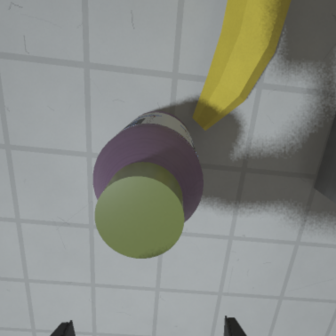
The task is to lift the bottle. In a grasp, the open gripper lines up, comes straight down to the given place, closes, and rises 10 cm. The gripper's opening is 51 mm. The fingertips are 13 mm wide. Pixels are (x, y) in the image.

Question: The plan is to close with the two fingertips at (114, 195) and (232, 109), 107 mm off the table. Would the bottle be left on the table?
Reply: Yes
